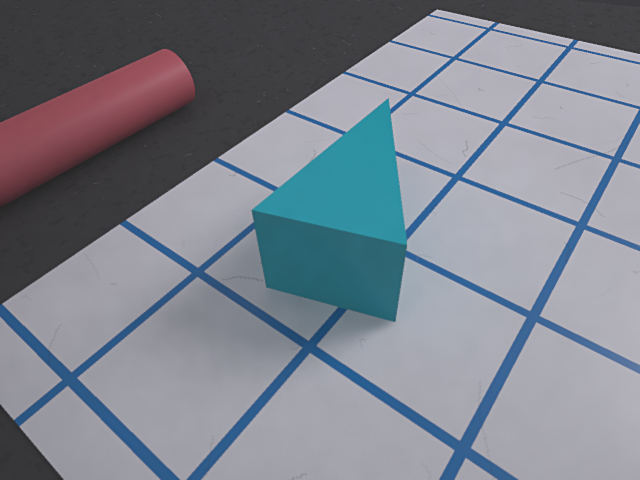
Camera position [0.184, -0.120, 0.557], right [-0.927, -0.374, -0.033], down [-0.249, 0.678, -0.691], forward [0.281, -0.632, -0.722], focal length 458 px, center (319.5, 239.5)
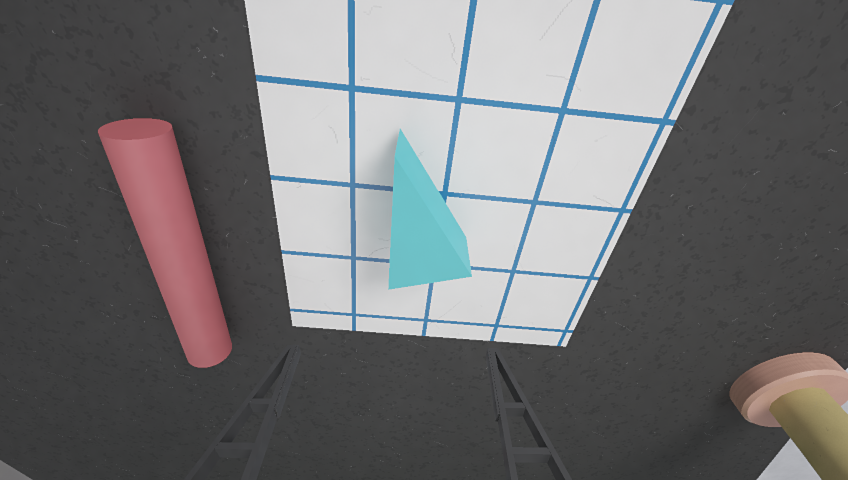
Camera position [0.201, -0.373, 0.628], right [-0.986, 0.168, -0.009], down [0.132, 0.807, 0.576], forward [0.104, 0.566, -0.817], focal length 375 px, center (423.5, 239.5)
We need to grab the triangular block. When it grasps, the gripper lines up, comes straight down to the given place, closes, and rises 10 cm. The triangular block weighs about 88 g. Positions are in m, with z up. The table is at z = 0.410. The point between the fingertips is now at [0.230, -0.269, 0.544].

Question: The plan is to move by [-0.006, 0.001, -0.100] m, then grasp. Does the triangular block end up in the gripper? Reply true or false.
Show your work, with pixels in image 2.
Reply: Open fingertips: [360, 205] and [475, 207]
Their height above the table: 0.034 m
Way in: clear.
The fingers overlap it by 0.008 m from their tips.
Width at the pads: 0.022 m
Once gripped, the pads press on it about 15° from head-on.
Weight: about 88 g
Center of mass: [420, 227], 0.023 m horizontally from the middle of where it's gripped
The pads can hold that.
Answer: true

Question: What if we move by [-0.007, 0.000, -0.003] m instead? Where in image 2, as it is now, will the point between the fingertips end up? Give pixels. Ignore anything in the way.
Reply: [414, 342]

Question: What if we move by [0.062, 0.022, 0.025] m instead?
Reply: [226, 469]

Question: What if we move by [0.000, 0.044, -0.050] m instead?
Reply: [418, 326]
